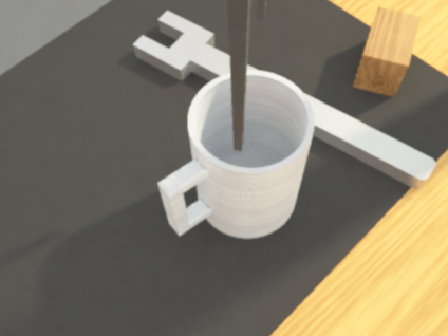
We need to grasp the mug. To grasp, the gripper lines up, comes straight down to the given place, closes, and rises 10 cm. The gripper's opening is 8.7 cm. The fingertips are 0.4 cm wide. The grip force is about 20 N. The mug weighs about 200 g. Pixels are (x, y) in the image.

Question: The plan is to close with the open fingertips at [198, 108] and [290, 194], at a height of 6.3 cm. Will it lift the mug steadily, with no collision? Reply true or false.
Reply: true
